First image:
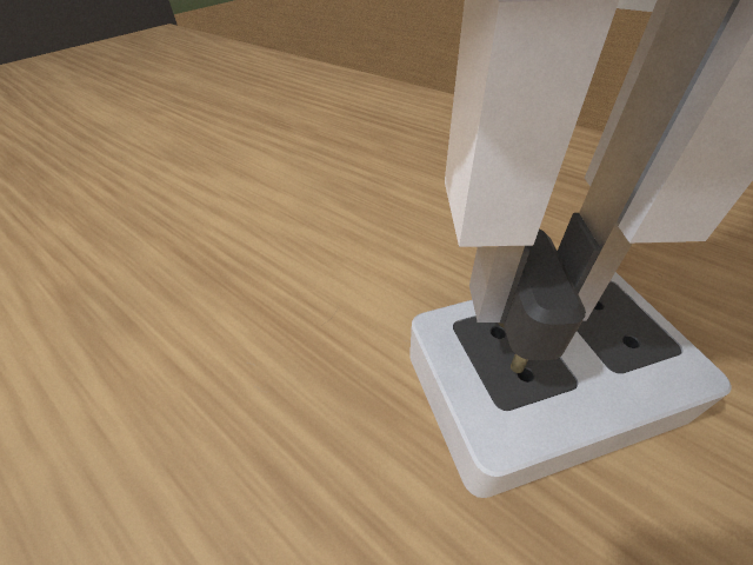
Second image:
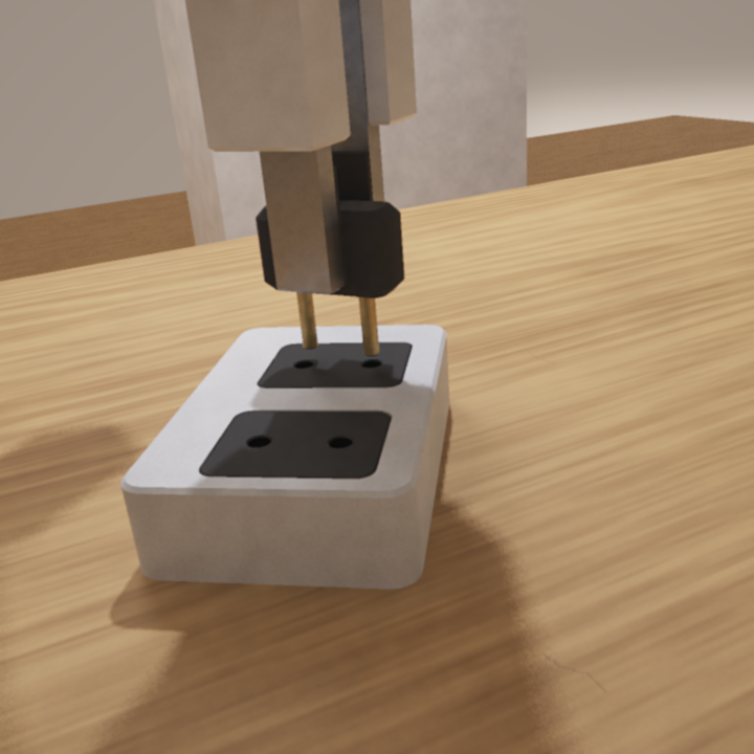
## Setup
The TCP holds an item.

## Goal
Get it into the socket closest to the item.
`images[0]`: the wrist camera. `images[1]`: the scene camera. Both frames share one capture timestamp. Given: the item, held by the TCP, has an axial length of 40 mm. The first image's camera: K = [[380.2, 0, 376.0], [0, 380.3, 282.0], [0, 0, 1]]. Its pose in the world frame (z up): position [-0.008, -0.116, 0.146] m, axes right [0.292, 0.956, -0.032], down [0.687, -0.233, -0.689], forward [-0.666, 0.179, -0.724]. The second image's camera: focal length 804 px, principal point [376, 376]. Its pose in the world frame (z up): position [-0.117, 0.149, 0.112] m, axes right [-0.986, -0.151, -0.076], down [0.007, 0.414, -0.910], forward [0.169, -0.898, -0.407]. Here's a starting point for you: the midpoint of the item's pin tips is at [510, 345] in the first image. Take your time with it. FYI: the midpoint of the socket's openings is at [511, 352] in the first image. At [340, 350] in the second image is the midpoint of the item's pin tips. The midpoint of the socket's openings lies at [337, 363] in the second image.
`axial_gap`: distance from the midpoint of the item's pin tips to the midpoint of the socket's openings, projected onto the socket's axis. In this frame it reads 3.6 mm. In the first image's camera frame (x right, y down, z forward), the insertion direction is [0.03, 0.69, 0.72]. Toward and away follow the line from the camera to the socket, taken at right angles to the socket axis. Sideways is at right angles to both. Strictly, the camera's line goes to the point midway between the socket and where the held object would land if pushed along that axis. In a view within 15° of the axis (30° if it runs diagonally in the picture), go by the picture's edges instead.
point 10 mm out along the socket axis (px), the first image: [517, 336]
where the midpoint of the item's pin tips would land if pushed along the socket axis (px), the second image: [341, 362]
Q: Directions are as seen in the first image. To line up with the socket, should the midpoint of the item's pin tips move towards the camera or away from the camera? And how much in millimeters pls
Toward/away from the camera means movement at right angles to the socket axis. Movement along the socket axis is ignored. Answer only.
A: towards, 0.1 mm
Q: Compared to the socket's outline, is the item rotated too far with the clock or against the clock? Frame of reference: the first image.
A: with
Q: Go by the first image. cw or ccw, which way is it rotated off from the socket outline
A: cw
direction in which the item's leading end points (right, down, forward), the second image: [0.08, 0.91, 0.41]
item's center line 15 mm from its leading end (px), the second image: [335, 298]
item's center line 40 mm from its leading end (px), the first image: [541, 264]
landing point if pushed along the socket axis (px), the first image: [507, 350]
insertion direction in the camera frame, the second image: [0.08, 0.91, 0.41]
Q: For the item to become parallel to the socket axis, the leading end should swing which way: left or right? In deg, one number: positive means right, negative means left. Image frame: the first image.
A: 0
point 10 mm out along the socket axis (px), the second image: [333, 329]
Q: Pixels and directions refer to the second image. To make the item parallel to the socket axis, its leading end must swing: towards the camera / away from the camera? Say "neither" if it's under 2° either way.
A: neither
